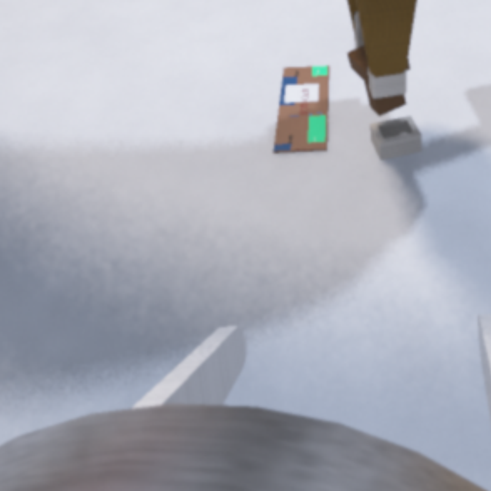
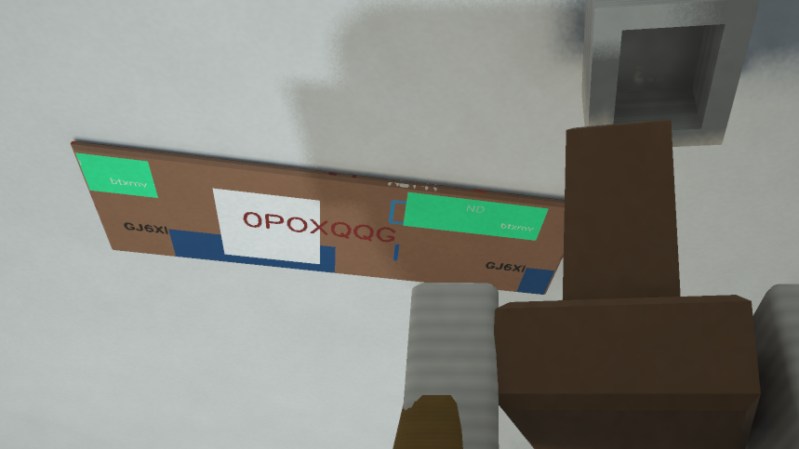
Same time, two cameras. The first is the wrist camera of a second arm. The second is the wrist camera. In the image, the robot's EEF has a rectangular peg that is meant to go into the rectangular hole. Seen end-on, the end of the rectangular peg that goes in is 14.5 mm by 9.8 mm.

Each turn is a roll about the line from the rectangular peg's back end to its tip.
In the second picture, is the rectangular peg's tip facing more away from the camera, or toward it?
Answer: Away
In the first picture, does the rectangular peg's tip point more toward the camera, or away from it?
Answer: Away
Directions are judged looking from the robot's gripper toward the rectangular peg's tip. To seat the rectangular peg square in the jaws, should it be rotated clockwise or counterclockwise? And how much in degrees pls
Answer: Clockwise, 13.1 degrees
